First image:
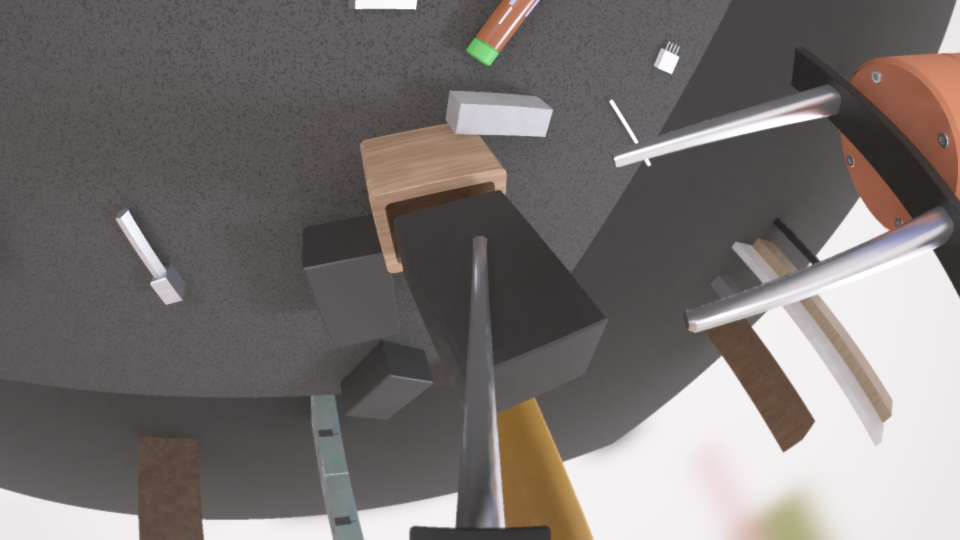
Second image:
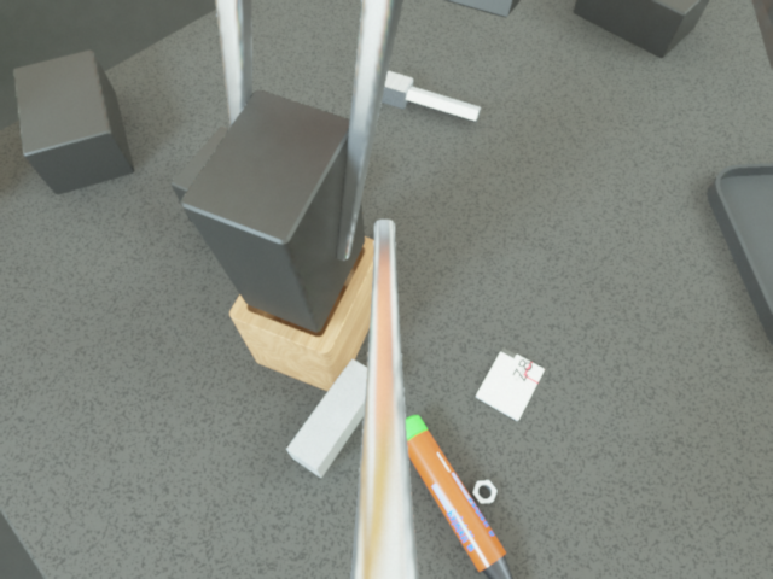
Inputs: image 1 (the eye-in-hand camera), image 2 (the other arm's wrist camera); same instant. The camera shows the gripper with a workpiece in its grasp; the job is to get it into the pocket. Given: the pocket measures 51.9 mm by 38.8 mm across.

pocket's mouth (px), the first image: (443, 224)
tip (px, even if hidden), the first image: (450, 234)
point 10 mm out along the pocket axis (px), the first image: (449, 237)
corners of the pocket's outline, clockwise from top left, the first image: (384, 204), (495, 180), (493, 240), (397, 264)
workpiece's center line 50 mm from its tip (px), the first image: (498, 312)
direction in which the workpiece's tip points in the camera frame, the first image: [-0.41, -0.66, 0.63]
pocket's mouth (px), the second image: (307, 278)
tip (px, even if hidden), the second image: (306, 270)
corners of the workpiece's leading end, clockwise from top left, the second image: (295, 214), (364, 240), (318, 331), (245, 302)
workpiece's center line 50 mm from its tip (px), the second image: (286, 211)
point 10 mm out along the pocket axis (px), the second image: (305, 266)
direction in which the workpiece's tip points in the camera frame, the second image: [0.01, 0.40, 0.92]
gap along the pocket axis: 9 mm
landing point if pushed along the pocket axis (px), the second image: (309, 280)
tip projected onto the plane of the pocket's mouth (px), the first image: (445, 221)

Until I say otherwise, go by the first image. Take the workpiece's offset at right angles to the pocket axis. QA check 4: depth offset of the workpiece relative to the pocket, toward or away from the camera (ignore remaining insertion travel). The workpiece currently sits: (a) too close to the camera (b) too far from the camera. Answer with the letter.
a

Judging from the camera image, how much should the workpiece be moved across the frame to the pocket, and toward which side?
1 mm toward the left

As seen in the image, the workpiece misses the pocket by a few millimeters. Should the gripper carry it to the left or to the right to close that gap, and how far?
To the left, 1 mm

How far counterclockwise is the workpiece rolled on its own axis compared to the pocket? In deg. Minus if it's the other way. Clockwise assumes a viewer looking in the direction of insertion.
-1

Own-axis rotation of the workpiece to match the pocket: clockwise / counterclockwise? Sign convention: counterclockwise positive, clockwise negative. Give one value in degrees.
1

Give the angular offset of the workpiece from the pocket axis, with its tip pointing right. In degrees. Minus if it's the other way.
-5

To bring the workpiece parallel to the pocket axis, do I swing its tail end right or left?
left

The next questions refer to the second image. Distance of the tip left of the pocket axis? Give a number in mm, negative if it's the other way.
0
